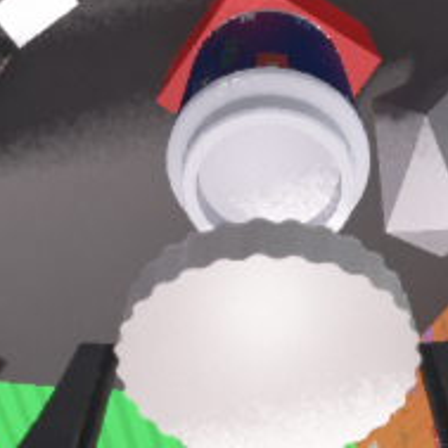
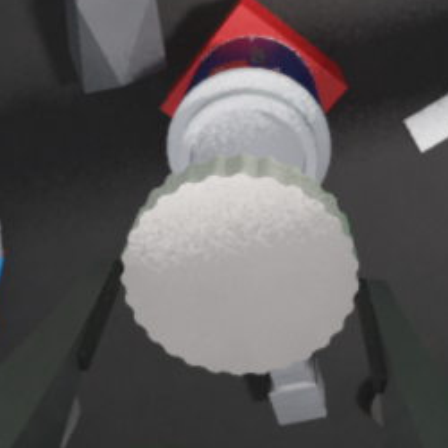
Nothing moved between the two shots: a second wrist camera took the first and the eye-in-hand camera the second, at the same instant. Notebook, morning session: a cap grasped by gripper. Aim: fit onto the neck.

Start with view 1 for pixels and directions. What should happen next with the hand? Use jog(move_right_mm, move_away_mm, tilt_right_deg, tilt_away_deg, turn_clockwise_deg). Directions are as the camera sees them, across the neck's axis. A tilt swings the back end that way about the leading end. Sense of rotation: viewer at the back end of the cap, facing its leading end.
jog(0.4, 0.4, 0, 0, 0)
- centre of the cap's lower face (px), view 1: (267, 331)
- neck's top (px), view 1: (268, 189)
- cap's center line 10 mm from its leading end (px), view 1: (268, 366)
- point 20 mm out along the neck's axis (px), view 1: (268, 230)
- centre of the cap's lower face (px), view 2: (241, 257)
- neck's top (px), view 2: (247, 165)
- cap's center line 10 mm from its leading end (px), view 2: (239, 280)
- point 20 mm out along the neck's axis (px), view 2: (245, 190)
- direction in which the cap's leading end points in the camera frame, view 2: [0.07, -0.36, 0.93]
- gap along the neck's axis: 57.6 mm
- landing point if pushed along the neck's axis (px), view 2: (248, 166)
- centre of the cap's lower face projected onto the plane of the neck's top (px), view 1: (267, 188)
